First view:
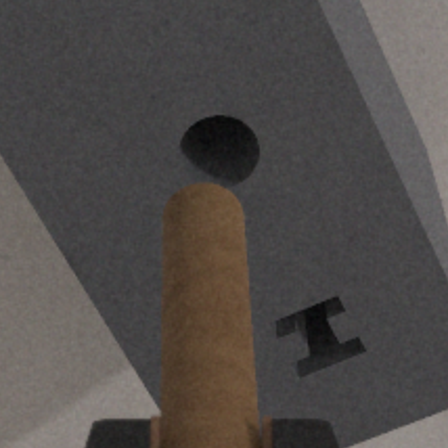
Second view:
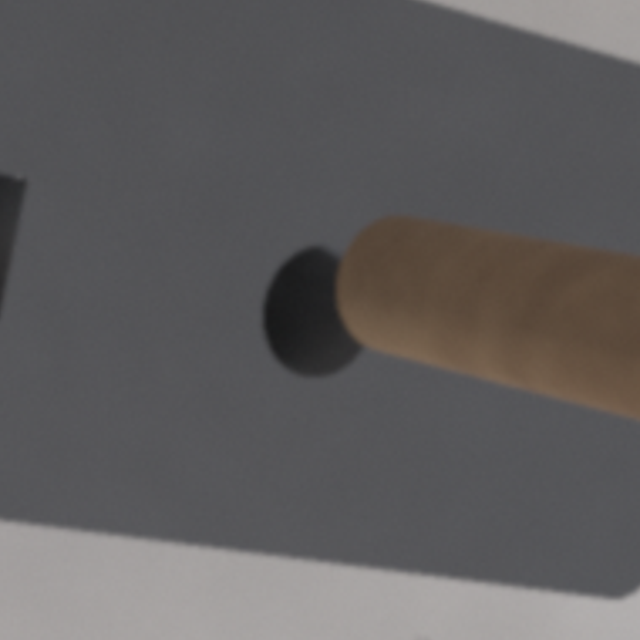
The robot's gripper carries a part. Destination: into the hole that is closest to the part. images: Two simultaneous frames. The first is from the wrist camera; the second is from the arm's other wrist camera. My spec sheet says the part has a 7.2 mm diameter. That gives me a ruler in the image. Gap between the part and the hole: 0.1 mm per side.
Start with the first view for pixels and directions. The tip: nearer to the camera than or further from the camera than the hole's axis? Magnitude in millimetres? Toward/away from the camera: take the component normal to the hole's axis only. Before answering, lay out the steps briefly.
The first view: tip at (203, 218), hole at (219, 152)
The second view: tip at (394, 283), hole at (319, 311)
Let g be the gap along the axis, d the offset away from the first view's camera, and s the offset to the right in the first view
s ≈ -1.7 mm
In the first view it looks 5.7 mm out along the axis: 0.46 g + 0.89 d + 0.01 s = 5.7
In the second view it looks 3.5 mm out along the axis: 0.55 g - 0.78 d - 0.3 s = 3.5
Solving: g = 8.4 mm, d = 2.1 mm
So: 2.1 mm further
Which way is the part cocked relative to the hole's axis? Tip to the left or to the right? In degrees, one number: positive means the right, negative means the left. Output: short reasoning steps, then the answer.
Tip at (203, 218)
30 mm back along its center line: (209, 421)
If it were straight, that would be at (209, 421)
The difference has a component of 0.0 px to the right
At about 13.66 px/mm, that's 0.0 / 13.66 = 0.0 mm
Its rear end leans asin(0.0 / 30) = 0° that way
So: 0
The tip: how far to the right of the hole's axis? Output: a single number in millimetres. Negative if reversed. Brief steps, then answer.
Tip at (203, 218), hole at (219, 152)
Gap along the axis ≈ 8.4 mm
Pushed straight in, it lands at (201, 174)
Its miss has a component of 18.3 px to the left
Scale that way ≈ 10.81 px/mm
Offset = 18.3 / 10.81 = 1.7 mm
So: -1.7
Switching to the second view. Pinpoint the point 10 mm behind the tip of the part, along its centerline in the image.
(510, 308)
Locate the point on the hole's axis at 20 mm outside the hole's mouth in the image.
(539, 366)
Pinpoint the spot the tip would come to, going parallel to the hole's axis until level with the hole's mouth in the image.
(309, 265)
